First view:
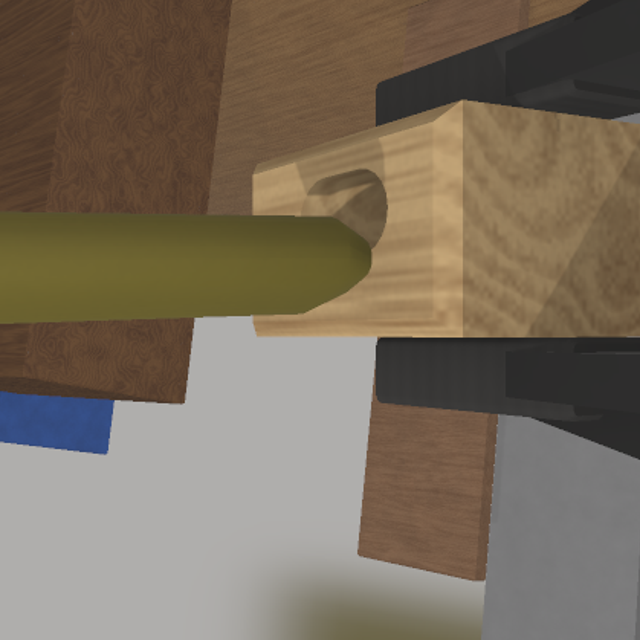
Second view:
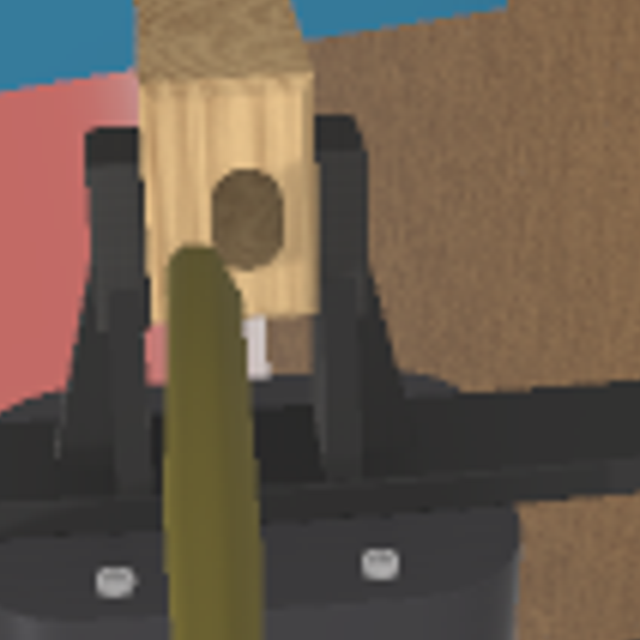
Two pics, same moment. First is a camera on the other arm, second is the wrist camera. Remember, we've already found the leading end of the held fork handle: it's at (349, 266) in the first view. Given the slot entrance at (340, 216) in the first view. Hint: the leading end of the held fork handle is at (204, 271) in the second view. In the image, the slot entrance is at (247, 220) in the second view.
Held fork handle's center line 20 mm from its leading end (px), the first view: (153, 268)
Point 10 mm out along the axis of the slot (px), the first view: (255, 210)
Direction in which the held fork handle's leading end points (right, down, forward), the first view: [0.93, -0.04, 0.36]
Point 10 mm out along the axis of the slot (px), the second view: (253, 257)
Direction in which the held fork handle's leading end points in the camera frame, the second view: [-0.02, -0.36, 0.93]
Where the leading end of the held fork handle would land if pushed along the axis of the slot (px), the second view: (203, 260)
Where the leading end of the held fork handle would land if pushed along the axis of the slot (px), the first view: (374, 267)
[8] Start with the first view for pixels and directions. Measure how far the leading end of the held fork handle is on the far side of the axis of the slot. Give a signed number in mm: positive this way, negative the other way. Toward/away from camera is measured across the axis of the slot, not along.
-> -5.6
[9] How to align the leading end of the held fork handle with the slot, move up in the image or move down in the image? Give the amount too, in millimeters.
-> 4.7 mm up
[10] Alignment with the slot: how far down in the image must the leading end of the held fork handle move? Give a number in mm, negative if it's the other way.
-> -4.7
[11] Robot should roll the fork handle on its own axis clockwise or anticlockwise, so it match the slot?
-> clockwise
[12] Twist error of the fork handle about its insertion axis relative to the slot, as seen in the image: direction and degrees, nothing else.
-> counterclockwise 25°
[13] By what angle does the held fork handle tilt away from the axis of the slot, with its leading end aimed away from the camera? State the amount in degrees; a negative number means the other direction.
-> -2
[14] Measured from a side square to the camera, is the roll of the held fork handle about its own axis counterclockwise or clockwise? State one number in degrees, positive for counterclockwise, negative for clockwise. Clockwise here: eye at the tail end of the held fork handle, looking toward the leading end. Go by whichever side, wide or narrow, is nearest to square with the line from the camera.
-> 28
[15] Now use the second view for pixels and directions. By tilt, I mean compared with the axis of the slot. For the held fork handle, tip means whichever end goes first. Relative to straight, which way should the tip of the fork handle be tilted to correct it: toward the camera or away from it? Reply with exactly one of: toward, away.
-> toward
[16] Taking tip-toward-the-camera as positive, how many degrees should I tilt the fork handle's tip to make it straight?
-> 2 degrees
